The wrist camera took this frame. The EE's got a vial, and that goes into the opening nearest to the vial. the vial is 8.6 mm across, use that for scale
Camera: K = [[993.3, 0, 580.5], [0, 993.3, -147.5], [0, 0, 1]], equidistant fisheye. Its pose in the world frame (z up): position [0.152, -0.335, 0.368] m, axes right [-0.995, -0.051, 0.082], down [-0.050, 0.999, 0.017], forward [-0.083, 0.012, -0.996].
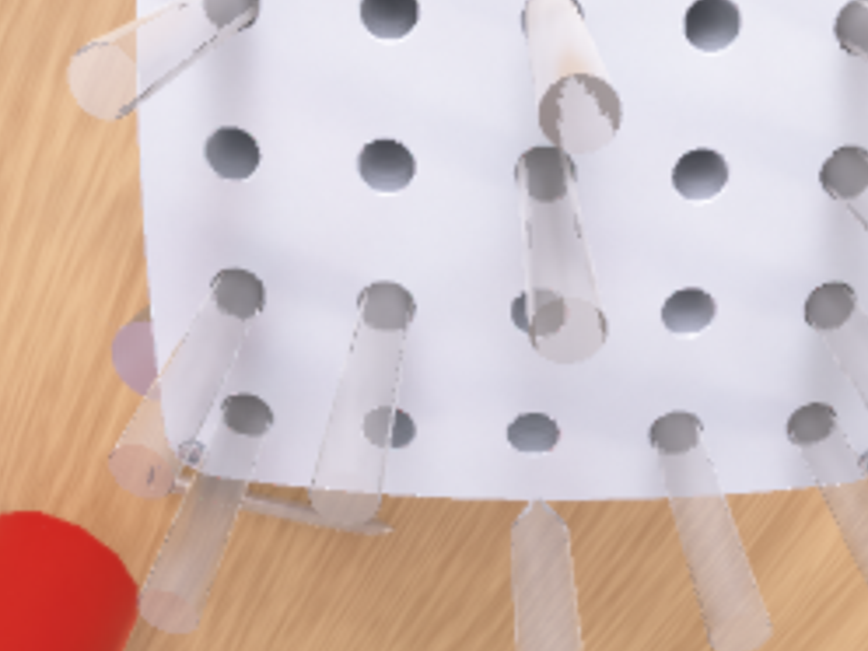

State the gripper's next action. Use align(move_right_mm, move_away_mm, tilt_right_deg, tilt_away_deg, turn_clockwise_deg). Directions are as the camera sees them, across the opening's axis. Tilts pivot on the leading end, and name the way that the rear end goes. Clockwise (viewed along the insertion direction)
align(0.2, 0.1, 0, 0, 0)
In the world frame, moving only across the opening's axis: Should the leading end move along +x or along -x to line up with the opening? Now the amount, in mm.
0 mm
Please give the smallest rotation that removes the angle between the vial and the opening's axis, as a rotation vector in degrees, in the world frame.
[0, 0, 0]
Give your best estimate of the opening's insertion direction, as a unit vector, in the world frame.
[0.00, 0.00, -1.00]
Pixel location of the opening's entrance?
[533, 435]
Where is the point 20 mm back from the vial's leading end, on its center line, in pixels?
[543, 583]
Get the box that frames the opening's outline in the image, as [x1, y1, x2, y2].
[507, 414, 559, 455]
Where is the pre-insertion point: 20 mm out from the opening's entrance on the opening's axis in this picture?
[538, 502]
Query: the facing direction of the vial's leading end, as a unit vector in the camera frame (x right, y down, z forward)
[-0.08, -0.02, 1.00]
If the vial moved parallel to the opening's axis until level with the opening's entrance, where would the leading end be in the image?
[532, 434]
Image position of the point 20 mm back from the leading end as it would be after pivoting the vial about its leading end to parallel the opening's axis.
[543, 583]
